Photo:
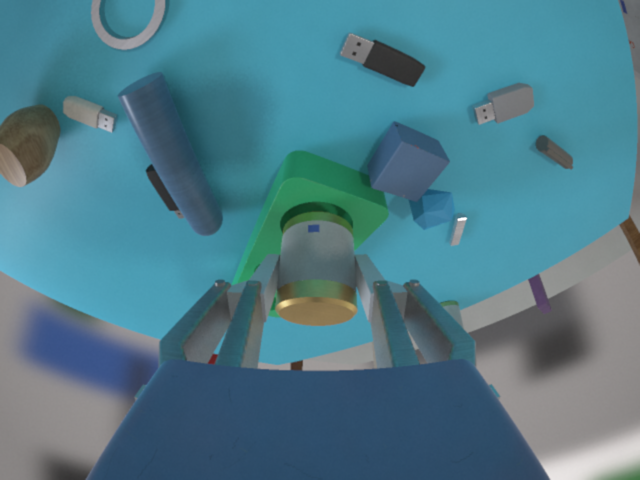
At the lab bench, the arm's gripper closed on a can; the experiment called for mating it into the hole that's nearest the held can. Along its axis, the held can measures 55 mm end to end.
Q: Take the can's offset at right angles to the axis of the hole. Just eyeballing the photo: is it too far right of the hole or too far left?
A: It's too far right.

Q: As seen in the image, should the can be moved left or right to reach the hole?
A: Left
